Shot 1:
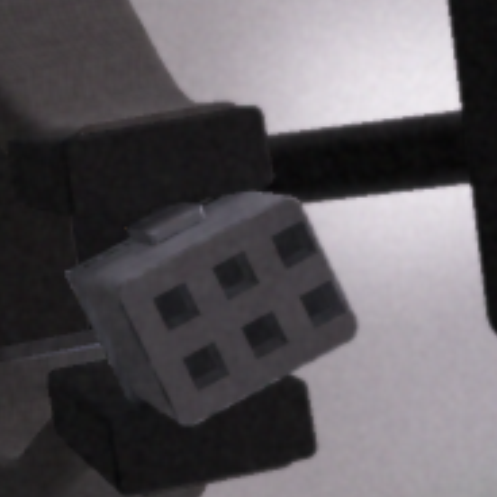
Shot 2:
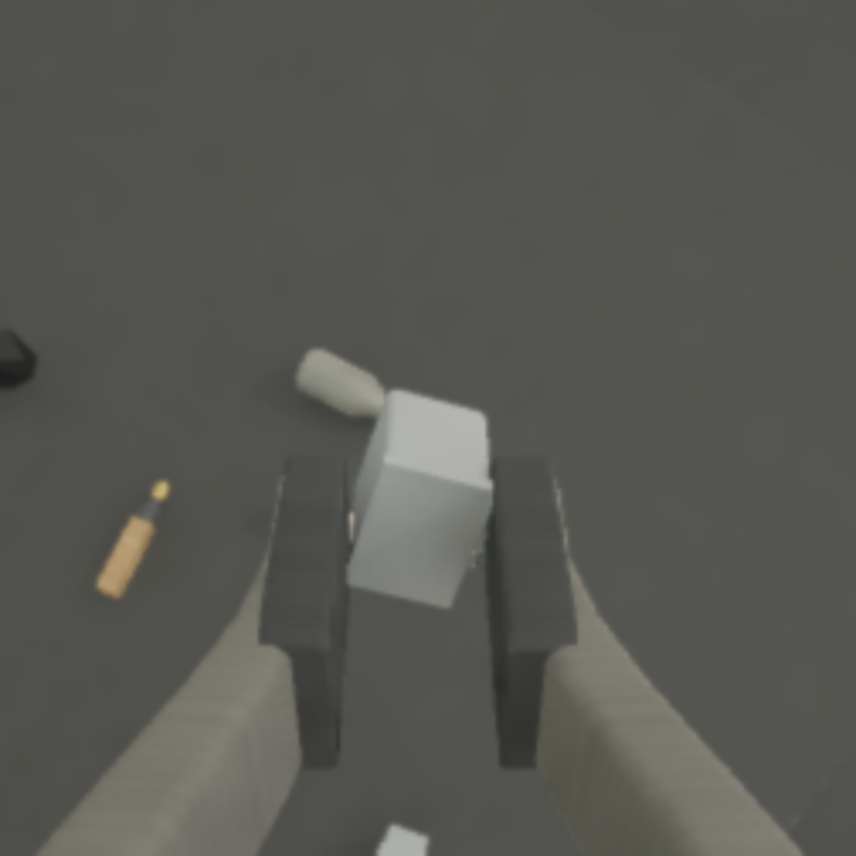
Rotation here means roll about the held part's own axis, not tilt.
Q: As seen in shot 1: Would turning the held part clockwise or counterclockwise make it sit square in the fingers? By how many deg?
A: Clockwise, 17°
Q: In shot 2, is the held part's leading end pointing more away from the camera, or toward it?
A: Away
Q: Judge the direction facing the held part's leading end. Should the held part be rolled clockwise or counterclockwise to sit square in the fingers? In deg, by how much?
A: Clockwise, 17°
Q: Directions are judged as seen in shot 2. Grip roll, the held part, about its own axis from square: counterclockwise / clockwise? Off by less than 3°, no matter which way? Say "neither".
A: Clockwise
